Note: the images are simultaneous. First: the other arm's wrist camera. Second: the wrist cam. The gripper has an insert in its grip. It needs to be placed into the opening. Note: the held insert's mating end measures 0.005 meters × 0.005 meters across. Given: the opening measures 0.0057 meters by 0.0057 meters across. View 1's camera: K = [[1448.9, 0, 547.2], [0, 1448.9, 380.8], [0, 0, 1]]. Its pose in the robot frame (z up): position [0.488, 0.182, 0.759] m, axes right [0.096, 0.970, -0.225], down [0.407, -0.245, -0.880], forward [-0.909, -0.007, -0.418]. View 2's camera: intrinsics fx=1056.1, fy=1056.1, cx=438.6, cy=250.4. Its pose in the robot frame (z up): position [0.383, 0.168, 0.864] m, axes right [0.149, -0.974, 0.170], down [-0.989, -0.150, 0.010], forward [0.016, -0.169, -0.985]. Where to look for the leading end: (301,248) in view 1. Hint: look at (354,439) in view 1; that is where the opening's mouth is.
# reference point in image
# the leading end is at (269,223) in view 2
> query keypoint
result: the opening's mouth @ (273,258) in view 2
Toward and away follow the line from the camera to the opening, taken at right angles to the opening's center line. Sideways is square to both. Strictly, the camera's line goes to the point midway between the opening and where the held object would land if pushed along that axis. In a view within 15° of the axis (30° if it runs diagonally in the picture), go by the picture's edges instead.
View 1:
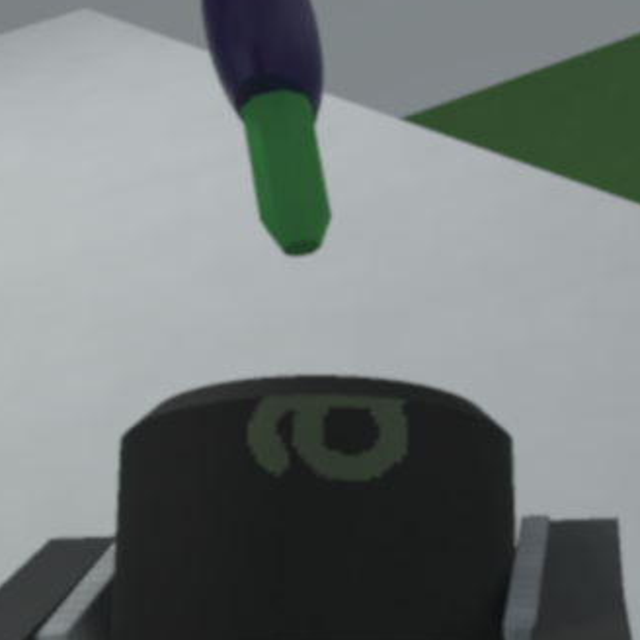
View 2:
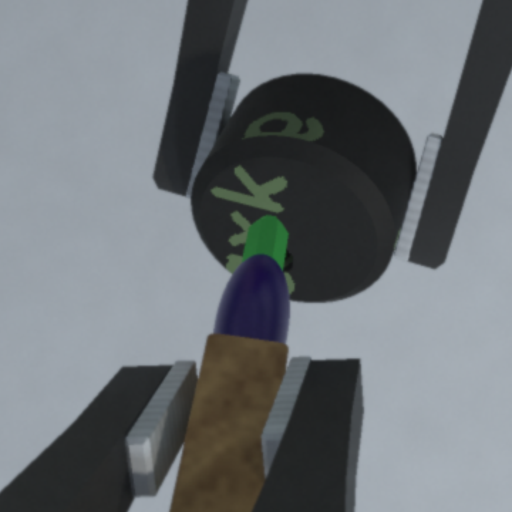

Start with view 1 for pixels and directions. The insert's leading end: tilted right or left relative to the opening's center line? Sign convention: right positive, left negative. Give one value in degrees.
10

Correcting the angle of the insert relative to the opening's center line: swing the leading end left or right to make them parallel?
Left

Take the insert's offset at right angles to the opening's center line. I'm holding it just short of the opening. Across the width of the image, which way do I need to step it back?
To the right.

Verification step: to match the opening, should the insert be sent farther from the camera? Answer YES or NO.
YES

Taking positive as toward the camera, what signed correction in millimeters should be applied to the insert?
-15.1 mm

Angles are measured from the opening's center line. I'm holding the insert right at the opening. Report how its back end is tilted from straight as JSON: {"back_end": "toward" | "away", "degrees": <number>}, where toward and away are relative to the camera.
{"back_end": "away", "degrees": 2}

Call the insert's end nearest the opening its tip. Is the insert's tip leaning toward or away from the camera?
It's leaning toward the camera.

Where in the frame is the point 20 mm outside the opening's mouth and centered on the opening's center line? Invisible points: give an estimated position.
(354,214)

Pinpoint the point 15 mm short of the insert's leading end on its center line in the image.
(270,72)

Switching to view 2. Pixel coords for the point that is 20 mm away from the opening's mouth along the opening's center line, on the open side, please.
(229,354)

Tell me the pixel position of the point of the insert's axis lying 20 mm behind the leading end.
(249,337)

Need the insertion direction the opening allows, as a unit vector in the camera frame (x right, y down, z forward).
[0.16, -0.62, 0.76]

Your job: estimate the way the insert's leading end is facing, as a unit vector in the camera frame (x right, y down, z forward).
[-0.01, -0.66, 0.75]

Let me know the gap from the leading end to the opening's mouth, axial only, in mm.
10.6

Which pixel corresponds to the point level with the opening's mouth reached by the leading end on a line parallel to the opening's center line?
(292,176)

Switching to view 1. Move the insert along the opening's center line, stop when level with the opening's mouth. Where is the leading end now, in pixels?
(299,386)
